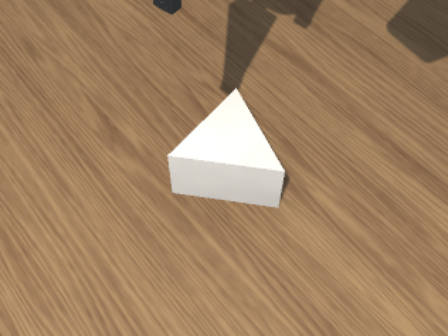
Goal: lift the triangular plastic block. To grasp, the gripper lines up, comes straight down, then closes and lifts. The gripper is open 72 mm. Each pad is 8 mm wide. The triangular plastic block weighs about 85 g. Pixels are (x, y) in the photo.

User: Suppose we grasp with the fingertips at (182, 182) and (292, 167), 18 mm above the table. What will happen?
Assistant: A finger hits the triangular plastic block on the way in.
